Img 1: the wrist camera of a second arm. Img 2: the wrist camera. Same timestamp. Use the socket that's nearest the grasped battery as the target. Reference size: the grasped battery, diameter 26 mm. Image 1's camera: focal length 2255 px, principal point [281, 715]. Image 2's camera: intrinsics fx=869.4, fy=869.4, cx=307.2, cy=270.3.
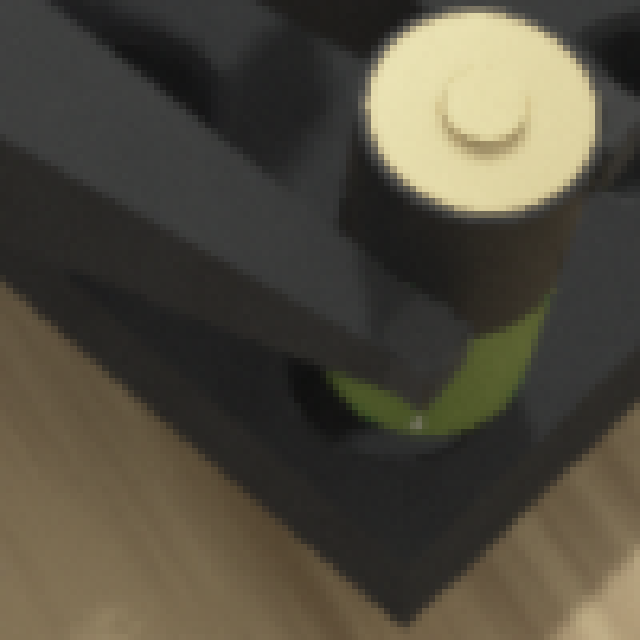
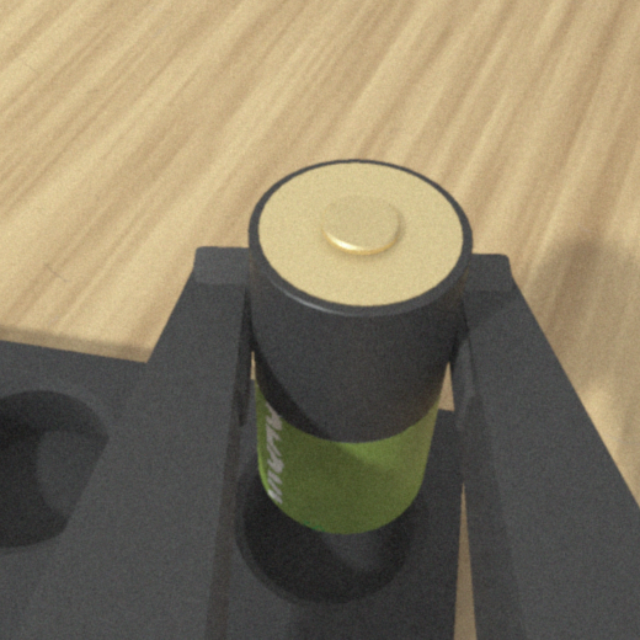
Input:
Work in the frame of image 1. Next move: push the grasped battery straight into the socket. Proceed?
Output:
Not yet. Swing the grasped battery's top 5 deg left and 3 deg farther from the camera, pivoting on its bottom. Shift the grasped battery 3.5 mm left and 3.7 mm farther from the camera. Then slide it straight in.
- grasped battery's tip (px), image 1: [423, 341]
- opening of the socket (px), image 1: [395, 352]
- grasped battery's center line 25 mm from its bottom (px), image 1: [450, 236]
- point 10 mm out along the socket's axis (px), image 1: [396, 311]
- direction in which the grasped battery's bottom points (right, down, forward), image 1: [-0.06, 0.31, 0.95]
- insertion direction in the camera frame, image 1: [0.03, 0.36, 0.93]
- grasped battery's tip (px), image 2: [341, 457]
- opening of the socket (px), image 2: [330, 511]
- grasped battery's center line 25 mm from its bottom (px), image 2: [349, 360]
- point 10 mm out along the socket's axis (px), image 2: [333, 485]
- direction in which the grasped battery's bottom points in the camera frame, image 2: [-0.02, 0.69, 0.73]
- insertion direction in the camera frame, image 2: [-0.03, 0.61, 0.80]
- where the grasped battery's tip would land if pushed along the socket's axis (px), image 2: [337, 482]
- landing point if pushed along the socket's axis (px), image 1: [421, 379]
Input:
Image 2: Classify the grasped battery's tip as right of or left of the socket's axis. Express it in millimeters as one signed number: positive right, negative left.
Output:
0.6
